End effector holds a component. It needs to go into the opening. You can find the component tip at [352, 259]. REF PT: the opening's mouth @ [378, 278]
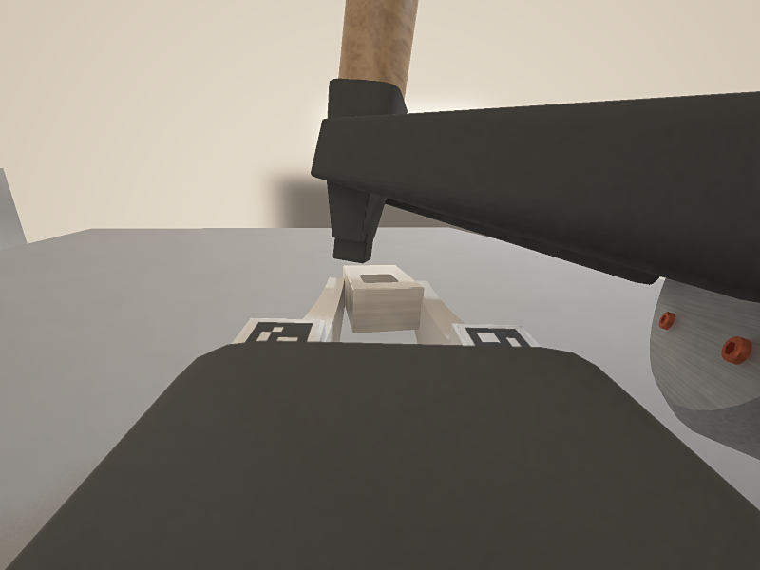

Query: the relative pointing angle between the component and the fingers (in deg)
96°
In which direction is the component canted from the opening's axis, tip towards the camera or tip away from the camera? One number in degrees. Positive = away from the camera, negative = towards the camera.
-1
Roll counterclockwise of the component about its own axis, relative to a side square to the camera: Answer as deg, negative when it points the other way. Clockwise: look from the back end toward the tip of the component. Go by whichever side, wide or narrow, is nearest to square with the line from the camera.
-16
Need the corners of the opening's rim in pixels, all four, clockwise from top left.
[358, 274], [391, 274], [399, 282], [364, 283]
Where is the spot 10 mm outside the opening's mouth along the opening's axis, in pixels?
[379, 252]
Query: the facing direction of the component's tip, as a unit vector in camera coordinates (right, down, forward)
[-0.14, 0.96, 0.24]
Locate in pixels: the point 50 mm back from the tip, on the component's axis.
[369, 116]
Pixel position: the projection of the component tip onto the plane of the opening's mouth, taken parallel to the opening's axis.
[352, 276]
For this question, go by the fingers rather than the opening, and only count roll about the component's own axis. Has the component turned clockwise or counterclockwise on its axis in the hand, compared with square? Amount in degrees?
Counterclockwise, 18°
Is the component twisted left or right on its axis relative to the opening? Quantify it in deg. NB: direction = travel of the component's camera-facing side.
Left, 24°
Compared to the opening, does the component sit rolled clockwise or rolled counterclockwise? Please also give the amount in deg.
Clockwise, 24°
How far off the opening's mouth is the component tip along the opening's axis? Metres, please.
0.0070 m
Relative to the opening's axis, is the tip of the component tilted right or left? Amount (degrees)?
Left, 6°
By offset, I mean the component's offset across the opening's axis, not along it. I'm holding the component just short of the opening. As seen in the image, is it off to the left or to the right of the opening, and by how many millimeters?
To the left, 10.1 mm
